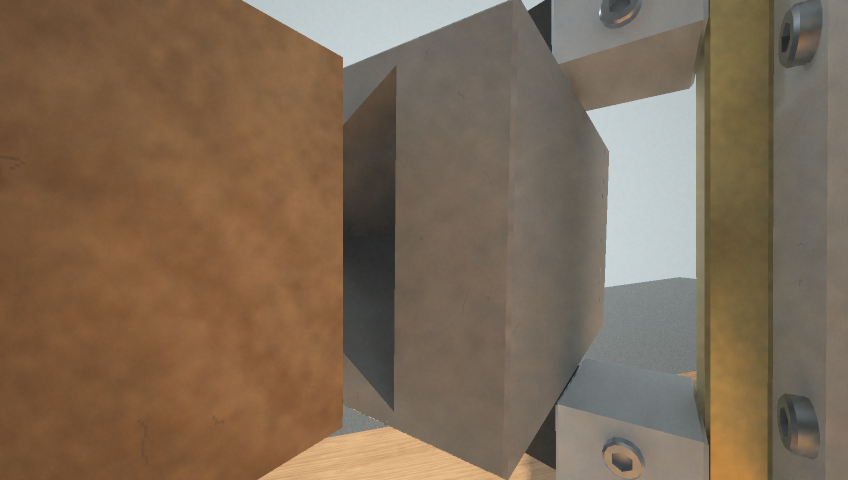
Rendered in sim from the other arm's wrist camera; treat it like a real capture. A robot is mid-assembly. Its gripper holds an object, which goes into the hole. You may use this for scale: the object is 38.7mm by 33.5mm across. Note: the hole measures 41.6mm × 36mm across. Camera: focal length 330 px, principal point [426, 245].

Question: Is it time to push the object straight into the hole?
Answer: Yes. It's lined up and straight, so guide it straight in.

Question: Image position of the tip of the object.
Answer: [282, 243]

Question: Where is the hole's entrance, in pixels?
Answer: [329, 239]

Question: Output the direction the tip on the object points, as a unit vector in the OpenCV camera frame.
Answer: [0.57, -0.03, 0.82]

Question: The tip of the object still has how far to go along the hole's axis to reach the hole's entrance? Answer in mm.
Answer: 7 mm

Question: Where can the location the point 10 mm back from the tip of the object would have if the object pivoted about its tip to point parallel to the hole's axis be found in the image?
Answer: [188, 245]

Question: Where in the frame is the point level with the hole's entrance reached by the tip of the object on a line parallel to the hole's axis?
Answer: [328, 242]

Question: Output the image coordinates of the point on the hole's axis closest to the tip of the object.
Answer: [283, 240]
